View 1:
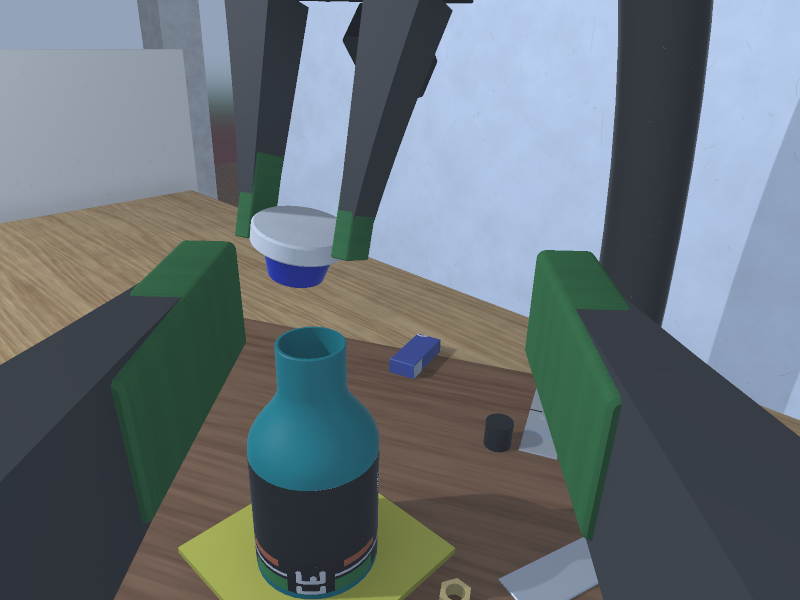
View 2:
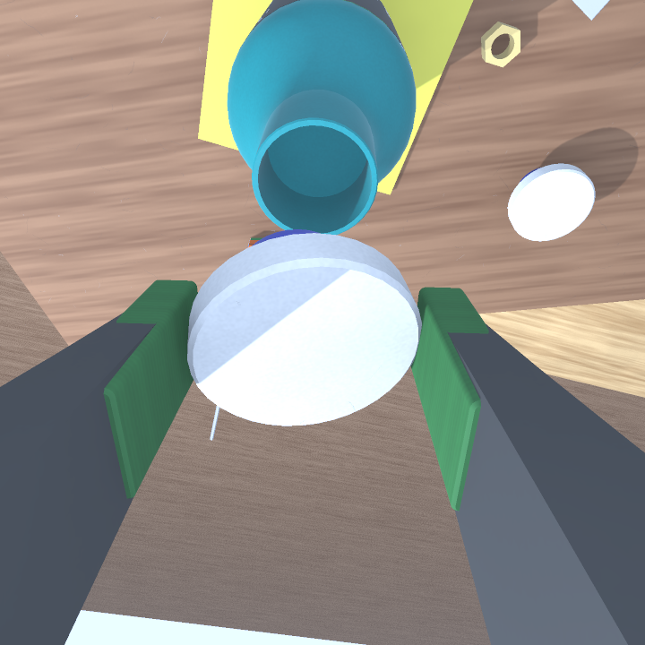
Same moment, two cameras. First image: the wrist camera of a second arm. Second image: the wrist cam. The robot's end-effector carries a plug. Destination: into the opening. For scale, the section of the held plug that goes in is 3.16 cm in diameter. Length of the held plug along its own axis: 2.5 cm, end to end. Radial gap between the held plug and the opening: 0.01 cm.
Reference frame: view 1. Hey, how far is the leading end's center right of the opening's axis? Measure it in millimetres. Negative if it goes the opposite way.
-5.6
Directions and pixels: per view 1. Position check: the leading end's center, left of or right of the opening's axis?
Left
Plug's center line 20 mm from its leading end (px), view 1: [301, 234]
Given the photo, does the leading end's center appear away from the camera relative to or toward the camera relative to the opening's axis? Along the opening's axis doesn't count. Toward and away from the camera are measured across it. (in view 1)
Toward
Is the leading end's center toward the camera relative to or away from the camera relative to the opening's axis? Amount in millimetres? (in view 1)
Toward, 2.1 mm
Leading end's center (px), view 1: [296, 273]
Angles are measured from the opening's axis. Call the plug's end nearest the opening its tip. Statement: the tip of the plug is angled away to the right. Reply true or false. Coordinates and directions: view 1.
false
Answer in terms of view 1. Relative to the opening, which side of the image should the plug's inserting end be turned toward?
Right
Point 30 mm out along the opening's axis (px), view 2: [309, 242]
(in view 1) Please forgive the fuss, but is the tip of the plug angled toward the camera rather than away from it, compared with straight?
No
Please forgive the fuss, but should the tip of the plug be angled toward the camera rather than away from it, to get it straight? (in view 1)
Yes
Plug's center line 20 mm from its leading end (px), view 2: [305, 341]
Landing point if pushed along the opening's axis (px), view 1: [299, 345]
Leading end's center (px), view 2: [293, 279]
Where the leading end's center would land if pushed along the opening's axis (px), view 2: [303, 200]
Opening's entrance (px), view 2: [314, 184]
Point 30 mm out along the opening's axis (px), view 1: [308, 286]
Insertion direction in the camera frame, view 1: [-0.03, 0.91, 0.42]
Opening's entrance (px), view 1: [310, 342]
